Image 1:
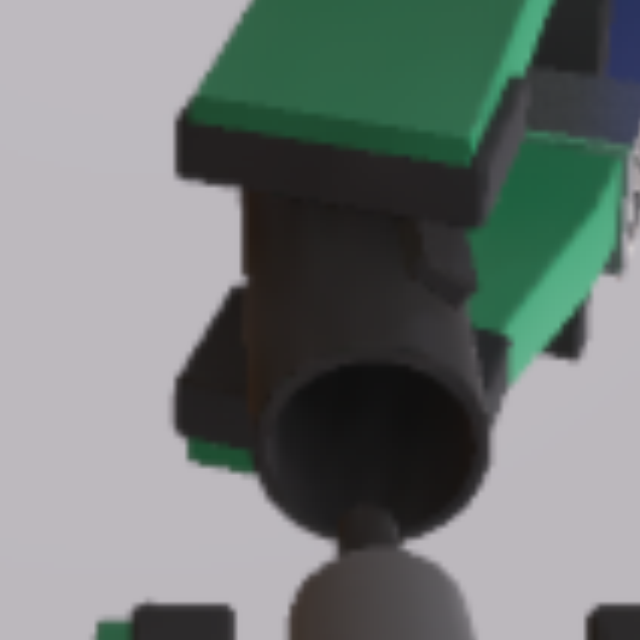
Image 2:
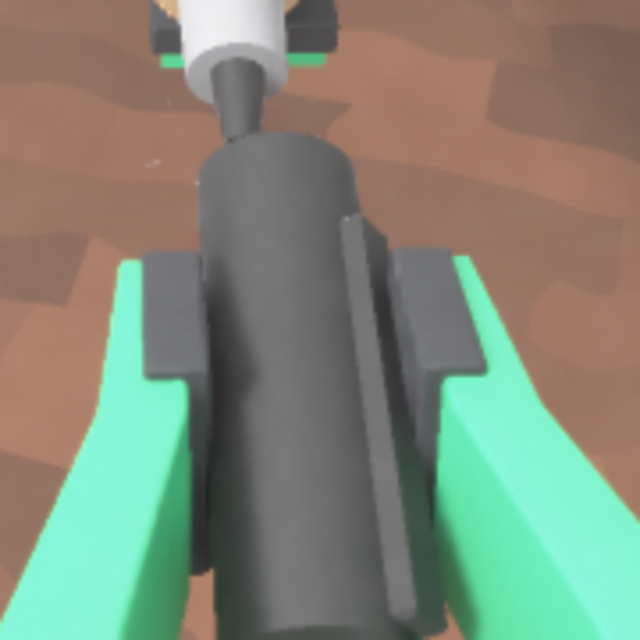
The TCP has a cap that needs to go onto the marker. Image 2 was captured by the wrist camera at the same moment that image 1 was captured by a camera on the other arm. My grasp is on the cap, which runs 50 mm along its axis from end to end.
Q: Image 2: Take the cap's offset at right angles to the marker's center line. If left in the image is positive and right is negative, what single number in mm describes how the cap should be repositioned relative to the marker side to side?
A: +3 mm
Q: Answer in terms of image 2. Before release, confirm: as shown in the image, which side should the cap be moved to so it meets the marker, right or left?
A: Left
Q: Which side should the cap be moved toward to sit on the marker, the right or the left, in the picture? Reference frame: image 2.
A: left
